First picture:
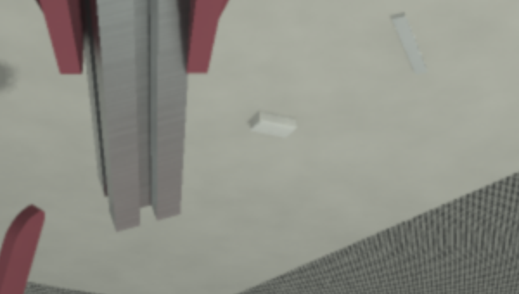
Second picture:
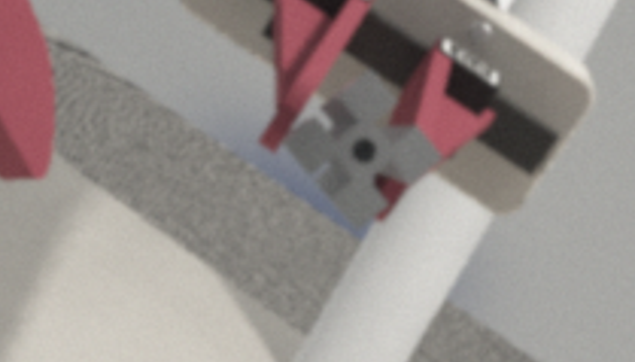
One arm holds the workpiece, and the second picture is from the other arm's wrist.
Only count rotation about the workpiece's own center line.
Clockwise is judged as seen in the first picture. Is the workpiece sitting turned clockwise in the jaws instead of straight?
no
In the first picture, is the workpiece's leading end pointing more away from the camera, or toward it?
away
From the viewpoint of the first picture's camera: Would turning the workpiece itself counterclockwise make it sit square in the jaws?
no
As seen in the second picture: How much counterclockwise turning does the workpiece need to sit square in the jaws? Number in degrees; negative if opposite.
+17
